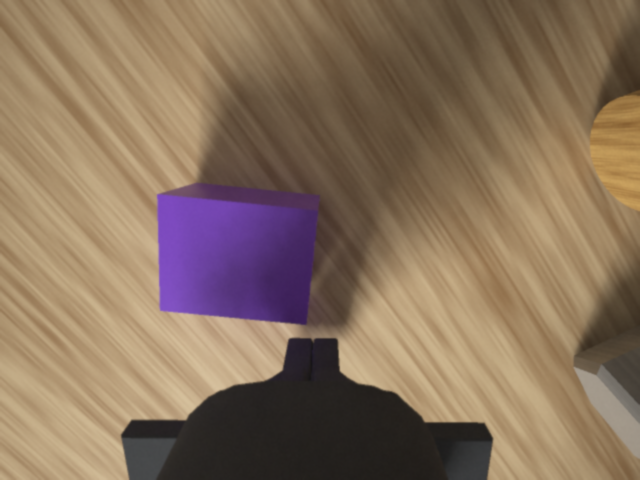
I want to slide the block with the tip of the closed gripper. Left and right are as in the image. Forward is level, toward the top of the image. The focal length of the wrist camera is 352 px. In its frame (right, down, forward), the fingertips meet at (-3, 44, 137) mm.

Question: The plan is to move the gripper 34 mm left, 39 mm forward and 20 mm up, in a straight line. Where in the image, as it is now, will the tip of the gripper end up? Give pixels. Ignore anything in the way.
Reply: (200, 279)

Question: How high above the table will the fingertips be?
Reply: 27 mm

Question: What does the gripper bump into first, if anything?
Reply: The block
